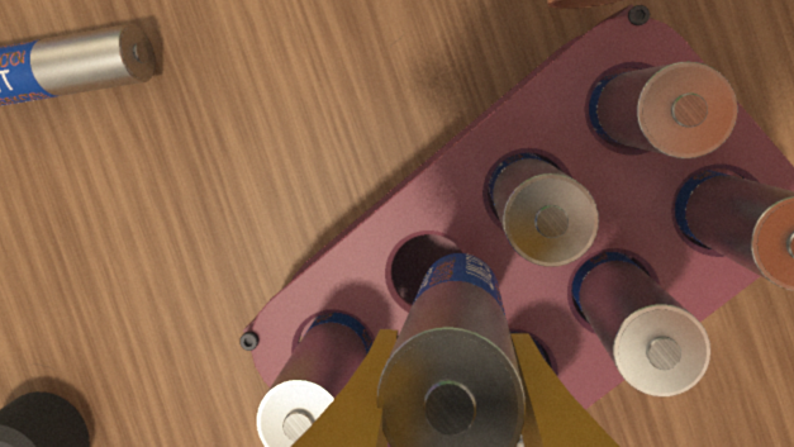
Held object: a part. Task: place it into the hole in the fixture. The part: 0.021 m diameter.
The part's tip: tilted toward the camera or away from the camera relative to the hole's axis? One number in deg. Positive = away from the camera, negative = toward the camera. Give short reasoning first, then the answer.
If it were straight, the part would be seen about 20° from end-on
It's seen about 13° from end-on
Its tail end leans 20 - 13 = 7° toward the camera, so its tip points away from the camera
Answer: 7

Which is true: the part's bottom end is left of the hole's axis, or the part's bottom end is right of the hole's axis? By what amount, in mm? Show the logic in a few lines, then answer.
Tip at (460, 291), hole at (429, 274)
Gap along the axis ≈ 11.2 mm
Pushed straight in, it lands at (460, 278)
Its miss has a component of 30.9 px right
Scale that way ≈ 3.38 px/mm
Offset = 30.9 / 3.38 = 9.1 mm
Answer: 9.1 mm right

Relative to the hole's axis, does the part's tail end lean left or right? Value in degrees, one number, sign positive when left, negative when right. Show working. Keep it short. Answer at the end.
Tip at (460, 291)
50 mm back along its center line: (454, 355)
If it were straight, that would be at (463, 393)
The difference has a component of 11.0 px left
At about 5.64 px/mm, that's 11.0 / 5.64 = 2.0 mm
Its tail end leans asin(2.0 / 50) = 2° that way, so its tip points right
Answer: 2

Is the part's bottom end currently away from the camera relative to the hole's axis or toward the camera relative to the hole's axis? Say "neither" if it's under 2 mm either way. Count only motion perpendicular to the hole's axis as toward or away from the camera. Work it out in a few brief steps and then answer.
Tip at (460, 291), hole at (429, 274)
Gap along the axis ≈ 11.2 mm
Pushed straight in, it lands at (460, 278)
Its miss has a component of 0.9 px away from the camera
Scale that way ≈ 3.32 px/mm
Offset = 0.9 / 3.32 = 0.3 mm
Answer: neither

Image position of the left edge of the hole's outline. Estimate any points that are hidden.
(390, 271)

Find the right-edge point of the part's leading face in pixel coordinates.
(499, 295)

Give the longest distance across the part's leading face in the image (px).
79

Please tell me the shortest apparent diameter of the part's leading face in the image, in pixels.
75

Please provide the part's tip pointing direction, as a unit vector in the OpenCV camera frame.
[0.11, 0.09, 0.99]

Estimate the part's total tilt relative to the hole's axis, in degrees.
8
